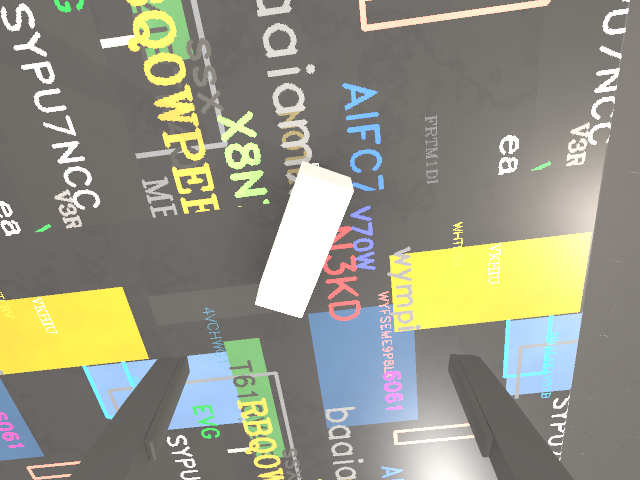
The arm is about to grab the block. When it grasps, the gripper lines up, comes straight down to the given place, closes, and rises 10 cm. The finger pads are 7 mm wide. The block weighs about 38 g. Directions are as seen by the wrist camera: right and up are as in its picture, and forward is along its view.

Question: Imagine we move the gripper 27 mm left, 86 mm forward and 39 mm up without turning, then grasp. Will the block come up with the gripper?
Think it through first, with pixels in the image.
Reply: Open fingertips: (186, 239) and (346, 238)
Their height above the table: 10 mm
Way in: clear.
The fingers overlap it by 11 mm from their tips.
Width at the pads: 27 mm
Once gripped, the pads press on it about 10° from head-on.
Weight: about 38 g
Center of mass: (302, 242), 1 mm horizontally from the middle of where it's gripped
The pads can hold that.
Answer: Yes

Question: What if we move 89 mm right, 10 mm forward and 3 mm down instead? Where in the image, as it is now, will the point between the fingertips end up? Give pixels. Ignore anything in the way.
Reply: (580, 361)

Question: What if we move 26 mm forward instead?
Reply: (319, 342)
